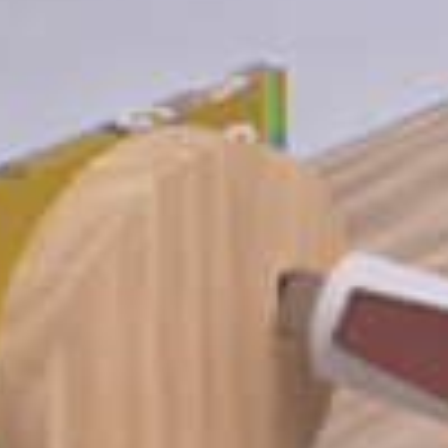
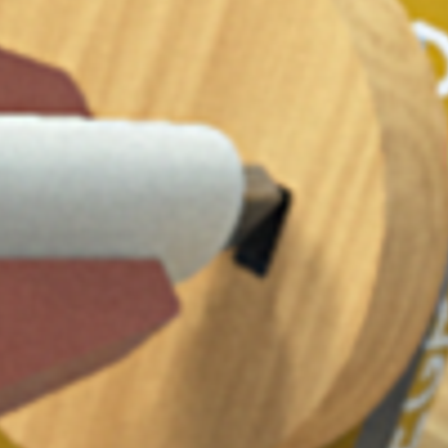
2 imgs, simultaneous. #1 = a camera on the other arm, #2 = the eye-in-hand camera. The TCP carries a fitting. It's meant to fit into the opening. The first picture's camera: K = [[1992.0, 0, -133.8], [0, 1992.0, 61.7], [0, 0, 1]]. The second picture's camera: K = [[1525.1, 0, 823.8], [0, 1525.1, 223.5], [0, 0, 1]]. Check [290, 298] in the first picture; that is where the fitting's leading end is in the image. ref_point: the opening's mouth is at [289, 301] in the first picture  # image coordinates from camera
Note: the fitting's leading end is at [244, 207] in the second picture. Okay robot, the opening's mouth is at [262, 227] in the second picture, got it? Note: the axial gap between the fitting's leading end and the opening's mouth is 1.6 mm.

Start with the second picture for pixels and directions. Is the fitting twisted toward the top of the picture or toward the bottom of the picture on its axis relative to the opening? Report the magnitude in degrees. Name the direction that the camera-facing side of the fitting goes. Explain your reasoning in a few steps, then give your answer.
Across its tip, its midline runs from [234, 190] to [255, 224]
Matched to the opening, that would run from [229, 198] to [260, 216]
So it's rolled about 28° toward the bottom of the picture
=> 28° down
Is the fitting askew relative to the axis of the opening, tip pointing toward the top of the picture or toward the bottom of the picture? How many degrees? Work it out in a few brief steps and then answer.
Tip at [244, 207]
20 mm back along its center line: [81, 210]
If it were straight, that would be at [84, 215]
The difference has a component of 5.4 px toward the top of the picture
At about 11.51 px/mm, that's 5.4 / 11.51 = 0.5 mm
Its back end leans asin(0.5 / 20) = 1° that way, so its tip points toward the bottom of the picture
=> 1° down
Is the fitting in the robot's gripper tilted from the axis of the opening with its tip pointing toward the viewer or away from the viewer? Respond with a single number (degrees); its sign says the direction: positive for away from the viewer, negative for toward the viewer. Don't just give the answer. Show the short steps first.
Tip at [244, 207]
20 mm back along its center line: [81, 210]
If it were straight, that would be at [84, 215]
The difference has a component of 2.6 px away from the viewer
At about 8.89 px/mm, that's 2.6 / 8.89 = 0.3 mm
Its back end leans asin(0.3 / 20) = 1° that way, so its tip points toward the viewer
=> -1
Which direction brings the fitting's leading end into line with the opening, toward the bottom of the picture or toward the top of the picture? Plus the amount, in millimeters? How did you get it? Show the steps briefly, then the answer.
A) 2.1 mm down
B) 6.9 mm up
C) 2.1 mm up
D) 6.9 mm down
Tip at [244, 207], opening at [262, 227]
Gap along the axis ≈ 1.6 mm
Pushed straight in, it lands at [255, 206]
Its miss has a component of 21.0 px toward the top of the picture
Scale that way ≈ 9.99 px/mm
Offset = 21.0 / 9.99 = 2.1 mm
=> A
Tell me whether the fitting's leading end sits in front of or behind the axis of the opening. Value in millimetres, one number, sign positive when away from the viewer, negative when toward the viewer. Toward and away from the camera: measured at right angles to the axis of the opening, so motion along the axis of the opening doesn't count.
0.7
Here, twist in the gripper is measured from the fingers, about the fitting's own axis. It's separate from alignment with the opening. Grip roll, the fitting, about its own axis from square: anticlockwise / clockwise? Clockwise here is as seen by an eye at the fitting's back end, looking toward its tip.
Anticlockwise
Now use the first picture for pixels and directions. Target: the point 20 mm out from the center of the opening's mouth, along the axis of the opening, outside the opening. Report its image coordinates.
[404, 340]
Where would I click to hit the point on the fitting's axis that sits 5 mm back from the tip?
[318, 307]
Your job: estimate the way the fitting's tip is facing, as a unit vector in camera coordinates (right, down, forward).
[-0.62, -0.18, 0.77]
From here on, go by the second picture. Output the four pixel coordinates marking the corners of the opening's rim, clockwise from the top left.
[259, 172], [296, 192], [265, 282], [229, 261]
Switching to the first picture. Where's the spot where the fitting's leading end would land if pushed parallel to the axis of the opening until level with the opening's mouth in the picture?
[282, 295]
